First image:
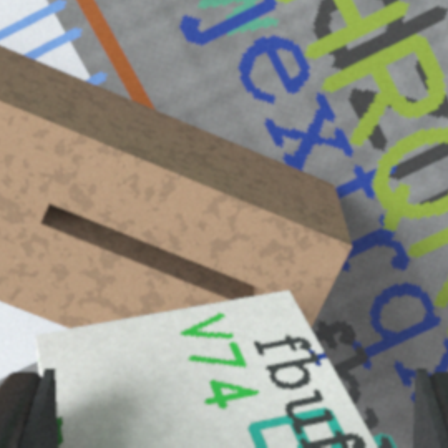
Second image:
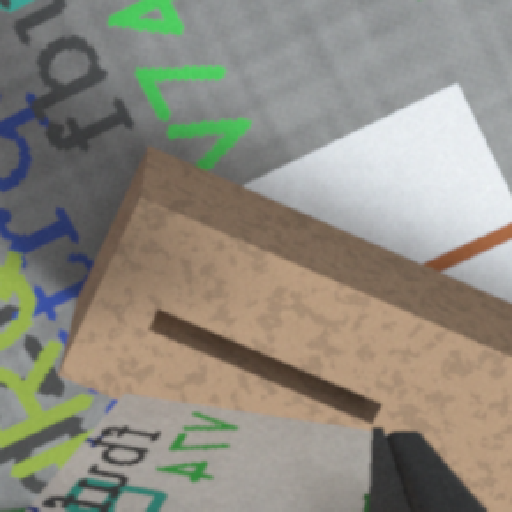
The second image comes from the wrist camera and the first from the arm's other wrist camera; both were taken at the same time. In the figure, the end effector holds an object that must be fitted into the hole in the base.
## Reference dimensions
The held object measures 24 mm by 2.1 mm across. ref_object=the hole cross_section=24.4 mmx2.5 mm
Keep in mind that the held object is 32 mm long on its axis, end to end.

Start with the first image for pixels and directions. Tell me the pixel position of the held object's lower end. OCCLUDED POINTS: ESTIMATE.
[166, 319]

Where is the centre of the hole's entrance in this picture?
[153, 257]

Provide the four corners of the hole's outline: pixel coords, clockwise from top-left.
[49, 203], [265, 290], [255, 310], [40, 223]

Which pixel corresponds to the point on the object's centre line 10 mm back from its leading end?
[193, 394]

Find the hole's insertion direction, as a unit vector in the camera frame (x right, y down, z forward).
[-0.02, -0.19, 0.98]

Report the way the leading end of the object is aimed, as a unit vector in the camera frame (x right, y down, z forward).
[-0.29, -0.30, 0.91]

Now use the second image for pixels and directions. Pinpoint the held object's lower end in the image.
[252, 423]

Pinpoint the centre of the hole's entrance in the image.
[265, 367]

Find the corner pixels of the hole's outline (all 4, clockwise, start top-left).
[158, 308], [382, 404], [371, 424], [147, 329]

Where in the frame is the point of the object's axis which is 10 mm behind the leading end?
[224, 478]

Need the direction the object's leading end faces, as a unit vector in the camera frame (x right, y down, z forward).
[0.29, -0.05, 0.96]

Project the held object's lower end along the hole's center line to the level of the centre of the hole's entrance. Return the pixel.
[247, 360]

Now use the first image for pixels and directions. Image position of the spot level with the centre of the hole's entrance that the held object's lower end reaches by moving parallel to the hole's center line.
[171, 263]

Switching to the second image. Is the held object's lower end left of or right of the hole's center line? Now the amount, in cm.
left, 0.2 cm

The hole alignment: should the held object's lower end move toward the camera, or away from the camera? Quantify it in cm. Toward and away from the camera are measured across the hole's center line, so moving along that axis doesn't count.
away, 0.1 cm

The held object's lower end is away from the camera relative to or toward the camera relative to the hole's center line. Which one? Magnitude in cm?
toward, 0.1 cm

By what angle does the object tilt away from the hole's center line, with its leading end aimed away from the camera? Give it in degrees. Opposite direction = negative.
9

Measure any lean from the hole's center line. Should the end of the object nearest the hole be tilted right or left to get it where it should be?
left

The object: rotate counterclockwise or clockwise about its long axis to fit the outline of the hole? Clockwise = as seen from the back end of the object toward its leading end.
clockwise

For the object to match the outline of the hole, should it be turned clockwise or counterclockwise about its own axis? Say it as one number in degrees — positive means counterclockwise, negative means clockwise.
-24

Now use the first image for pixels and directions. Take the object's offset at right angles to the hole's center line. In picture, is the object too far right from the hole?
Yes

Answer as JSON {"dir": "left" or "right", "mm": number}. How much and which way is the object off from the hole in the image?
{"dir": "right", "mm": 2}

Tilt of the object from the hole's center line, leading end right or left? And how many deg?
left, 17°
